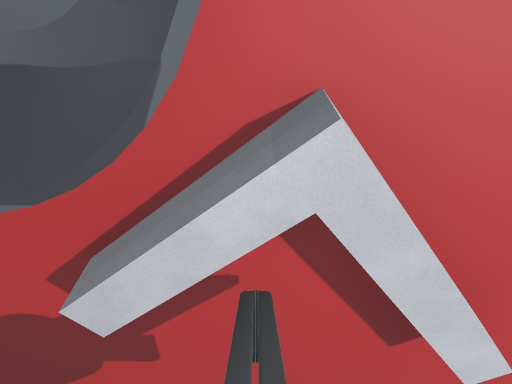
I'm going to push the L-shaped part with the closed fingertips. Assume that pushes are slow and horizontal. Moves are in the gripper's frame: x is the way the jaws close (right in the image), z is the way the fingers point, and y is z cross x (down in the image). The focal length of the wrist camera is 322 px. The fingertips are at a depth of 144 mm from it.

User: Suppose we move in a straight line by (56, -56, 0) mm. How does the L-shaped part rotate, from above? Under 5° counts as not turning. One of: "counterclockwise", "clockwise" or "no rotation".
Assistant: no rotation

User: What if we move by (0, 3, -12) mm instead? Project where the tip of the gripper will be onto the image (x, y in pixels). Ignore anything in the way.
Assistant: (255, 321)
